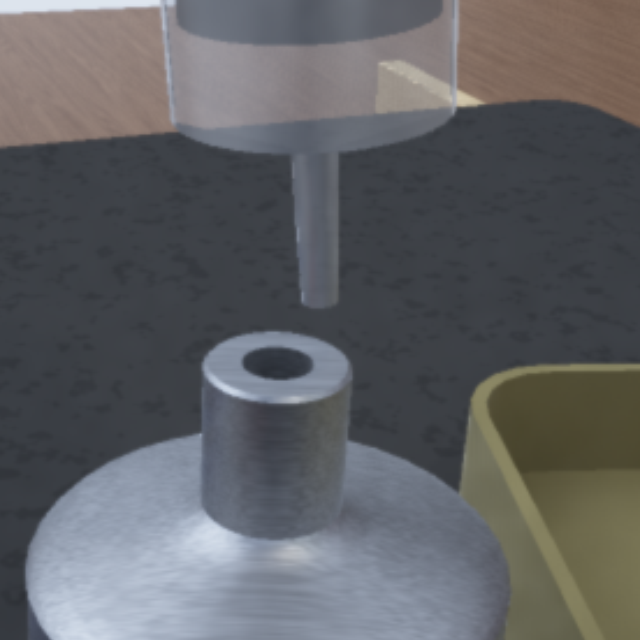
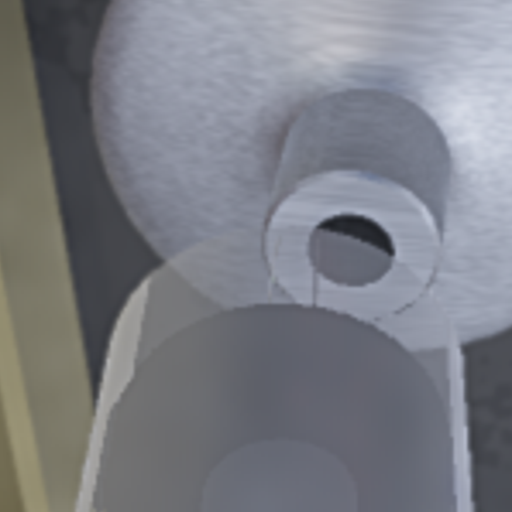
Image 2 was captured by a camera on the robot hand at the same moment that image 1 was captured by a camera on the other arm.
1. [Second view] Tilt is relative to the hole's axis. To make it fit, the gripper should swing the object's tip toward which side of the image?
Right
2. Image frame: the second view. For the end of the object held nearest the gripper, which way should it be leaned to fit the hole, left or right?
left
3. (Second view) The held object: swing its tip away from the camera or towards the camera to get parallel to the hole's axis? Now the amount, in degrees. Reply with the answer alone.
Towards, 2°
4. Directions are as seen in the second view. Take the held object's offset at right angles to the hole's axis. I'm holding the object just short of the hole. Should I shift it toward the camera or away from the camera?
I should shift it away from the camera.
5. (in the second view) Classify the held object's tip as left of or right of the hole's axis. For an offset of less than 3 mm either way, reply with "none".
Left
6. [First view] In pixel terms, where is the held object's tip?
(319, 300)
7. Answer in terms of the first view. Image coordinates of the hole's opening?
(277, 363)
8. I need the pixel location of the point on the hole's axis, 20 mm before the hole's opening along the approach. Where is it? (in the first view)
(287, 145)
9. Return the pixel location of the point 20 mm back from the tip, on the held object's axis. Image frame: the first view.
(310, 59)
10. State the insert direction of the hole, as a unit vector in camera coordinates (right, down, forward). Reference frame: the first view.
[-0.04, 0.89, 0.45]
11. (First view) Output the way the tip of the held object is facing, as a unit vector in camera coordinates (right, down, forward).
[0.05, 0.89, 0.46]
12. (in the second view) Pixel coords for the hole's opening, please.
(351, 250)
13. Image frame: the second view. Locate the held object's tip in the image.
(296, 246)
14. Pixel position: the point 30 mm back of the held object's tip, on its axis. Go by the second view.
(280, 505)
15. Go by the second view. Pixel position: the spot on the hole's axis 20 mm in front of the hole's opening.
(321, 401)
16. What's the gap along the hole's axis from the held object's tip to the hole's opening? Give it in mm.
8.5 mm
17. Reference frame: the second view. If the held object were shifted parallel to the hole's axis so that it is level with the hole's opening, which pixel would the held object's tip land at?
(310, 188)
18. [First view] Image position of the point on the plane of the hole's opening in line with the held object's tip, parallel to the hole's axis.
(314, 391)
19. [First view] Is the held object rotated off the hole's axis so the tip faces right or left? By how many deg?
Right, 5°
